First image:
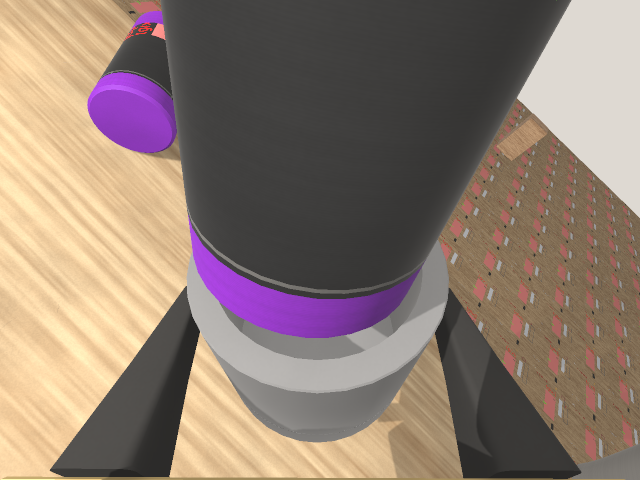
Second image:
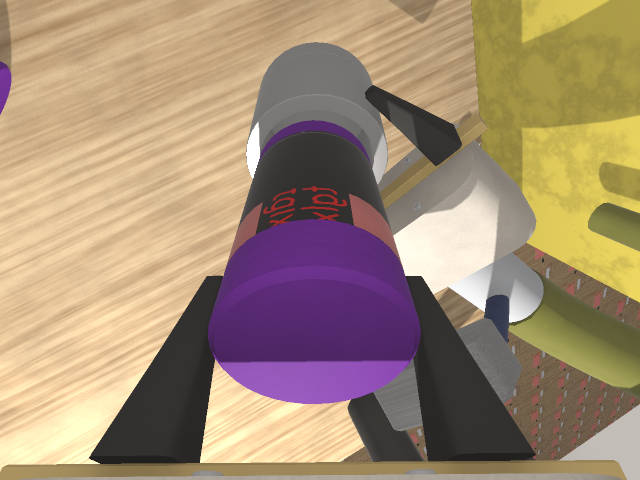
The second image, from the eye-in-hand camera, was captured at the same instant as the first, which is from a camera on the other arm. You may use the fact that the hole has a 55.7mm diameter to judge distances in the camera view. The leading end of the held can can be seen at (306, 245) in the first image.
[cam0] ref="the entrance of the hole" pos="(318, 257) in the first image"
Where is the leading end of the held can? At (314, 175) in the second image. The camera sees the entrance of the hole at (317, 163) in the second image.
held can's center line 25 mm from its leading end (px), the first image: (323, 161)
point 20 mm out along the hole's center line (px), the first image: (318, 206)
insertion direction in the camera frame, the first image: [-0.01, 0.62, 0.78]
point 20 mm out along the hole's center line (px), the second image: (317, 189)
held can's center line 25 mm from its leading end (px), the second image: (314, 201)
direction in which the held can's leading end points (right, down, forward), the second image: [-0.01, -0.59, 0.80]
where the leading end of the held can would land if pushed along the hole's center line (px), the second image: (314, 167)
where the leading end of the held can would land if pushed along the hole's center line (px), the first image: (306, 259)

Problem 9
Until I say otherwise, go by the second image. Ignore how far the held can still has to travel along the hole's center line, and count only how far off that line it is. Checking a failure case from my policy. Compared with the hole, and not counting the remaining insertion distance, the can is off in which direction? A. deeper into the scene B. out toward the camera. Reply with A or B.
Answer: A

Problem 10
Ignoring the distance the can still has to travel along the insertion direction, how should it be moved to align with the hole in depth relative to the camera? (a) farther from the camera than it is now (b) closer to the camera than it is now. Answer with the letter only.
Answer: b

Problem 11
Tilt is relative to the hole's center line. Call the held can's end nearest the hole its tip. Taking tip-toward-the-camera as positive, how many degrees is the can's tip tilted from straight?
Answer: -11 degrees

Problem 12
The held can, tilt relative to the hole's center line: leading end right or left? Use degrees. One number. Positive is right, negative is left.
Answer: 0

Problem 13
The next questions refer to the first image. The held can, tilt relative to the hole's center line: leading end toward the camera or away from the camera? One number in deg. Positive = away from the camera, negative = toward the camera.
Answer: -7

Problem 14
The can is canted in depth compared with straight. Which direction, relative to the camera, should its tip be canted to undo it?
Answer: Away from the camera
